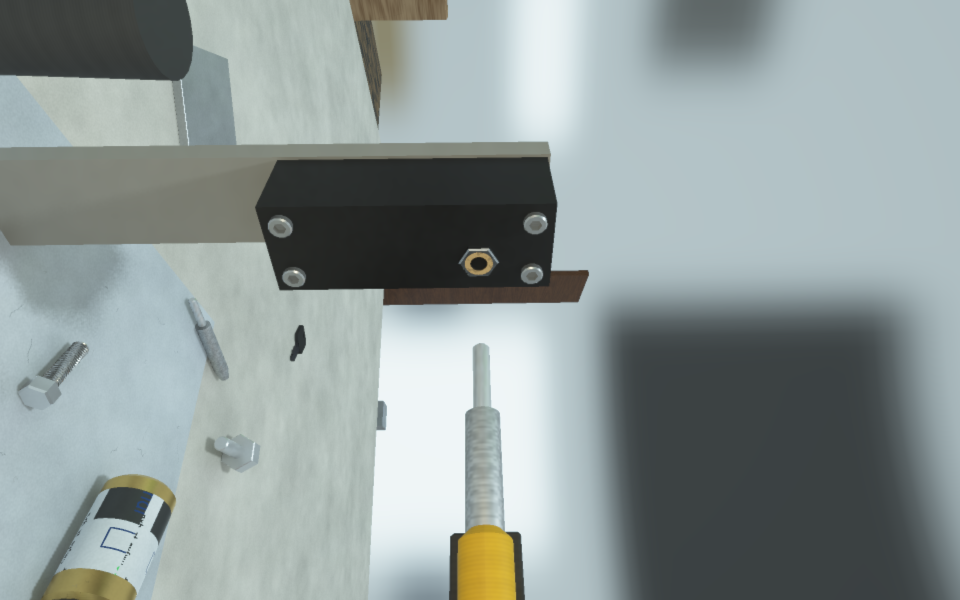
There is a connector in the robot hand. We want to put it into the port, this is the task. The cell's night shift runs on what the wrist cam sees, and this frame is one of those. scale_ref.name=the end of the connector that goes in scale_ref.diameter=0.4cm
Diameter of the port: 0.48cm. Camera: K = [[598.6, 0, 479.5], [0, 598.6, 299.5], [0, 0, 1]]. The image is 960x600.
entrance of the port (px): (478, 263)
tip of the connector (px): (480, 346)
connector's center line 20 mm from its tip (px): (482, 423)
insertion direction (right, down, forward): [-0.02, -0.67, 0.75]
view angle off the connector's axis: 55°
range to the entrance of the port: 16.5 cm
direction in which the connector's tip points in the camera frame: [-0.02, -0.77, 0.63]
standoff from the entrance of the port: 31.9 mm
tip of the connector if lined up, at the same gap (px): (481, 347)
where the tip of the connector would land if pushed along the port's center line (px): (478, 262)

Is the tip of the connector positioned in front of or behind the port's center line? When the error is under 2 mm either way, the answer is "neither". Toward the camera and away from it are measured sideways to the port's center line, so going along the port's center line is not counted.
neither

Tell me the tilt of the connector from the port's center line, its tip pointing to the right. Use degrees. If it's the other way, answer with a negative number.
0

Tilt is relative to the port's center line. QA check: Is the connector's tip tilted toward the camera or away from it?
The tip is tilted 9° toward the camera.

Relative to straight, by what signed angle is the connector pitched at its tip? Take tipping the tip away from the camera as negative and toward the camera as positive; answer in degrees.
+9°
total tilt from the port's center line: 9°
